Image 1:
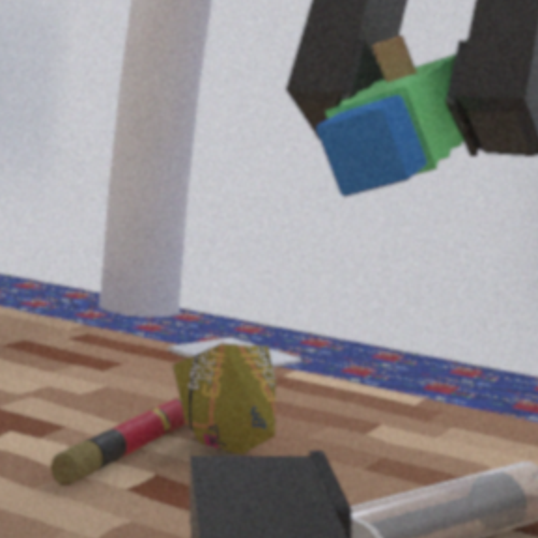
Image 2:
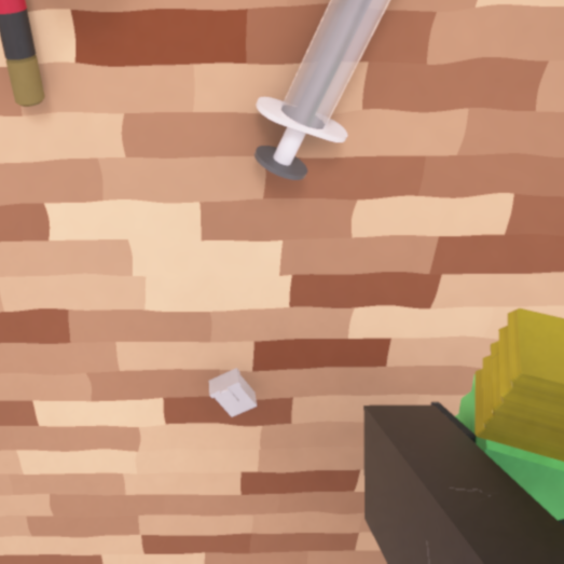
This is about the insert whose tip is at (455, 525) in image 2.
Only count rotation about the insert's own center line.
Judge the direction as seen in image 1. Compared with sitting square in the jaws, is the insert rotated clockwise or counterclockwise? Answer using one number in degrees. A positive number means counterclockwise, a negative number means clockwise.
+19
